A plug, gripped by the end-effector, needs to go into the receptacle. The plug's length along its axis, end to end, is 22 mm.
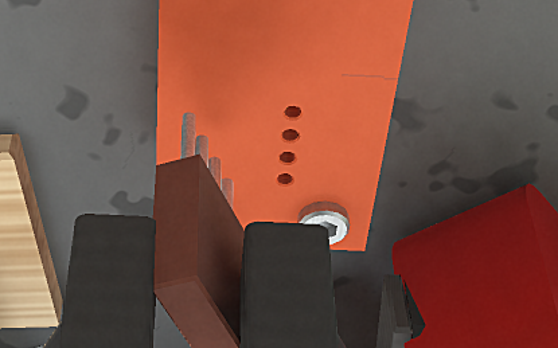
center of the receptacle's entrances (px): [288, 147]
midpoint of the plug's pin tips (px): [208, 150]
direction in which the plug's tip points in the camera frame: [0.05, -0.65, 0.76]
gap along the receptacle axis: 6.0 mm
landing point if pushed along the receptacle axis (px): [209, 110]
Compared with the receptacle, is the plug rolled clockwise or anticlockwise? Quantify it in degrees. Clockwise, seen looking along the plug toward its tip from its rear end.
anticlockwise, 24°
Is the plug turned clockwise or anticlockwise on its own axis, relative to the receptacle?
anticlockwise
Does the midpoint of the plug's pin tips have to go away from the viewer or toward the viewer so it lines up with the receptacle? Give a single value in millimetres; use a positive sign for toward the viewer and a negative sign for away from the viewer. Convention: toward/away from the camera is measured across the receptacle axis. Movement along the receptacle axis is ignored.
-5.8
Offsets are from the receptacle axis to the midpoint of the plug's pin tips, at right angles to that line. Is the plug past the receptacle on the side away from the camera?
No
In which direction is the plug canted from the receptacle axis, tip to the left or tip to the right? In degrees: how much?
0°
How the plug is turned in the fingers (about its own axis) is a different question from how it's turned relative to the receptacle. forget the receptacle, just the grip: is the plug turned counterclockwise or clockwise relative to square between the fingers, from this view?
counterclockwise
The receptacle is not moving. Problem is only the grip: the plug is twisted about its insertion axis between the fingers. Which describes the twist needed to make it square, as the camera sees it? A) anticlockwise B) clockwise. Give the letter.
B
